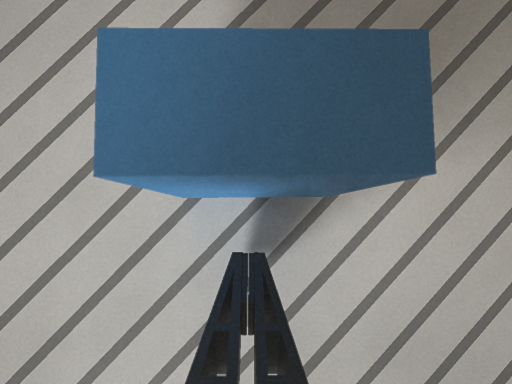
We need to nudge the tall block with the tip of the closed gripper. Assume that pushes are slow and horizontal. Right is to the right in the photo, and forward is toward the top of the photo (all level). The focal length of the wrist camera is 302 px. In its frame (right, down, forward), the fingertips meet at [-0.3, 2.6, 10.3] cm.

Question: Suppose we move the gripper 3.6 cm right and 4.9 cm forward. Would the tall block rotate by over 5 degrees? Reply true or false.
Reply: true
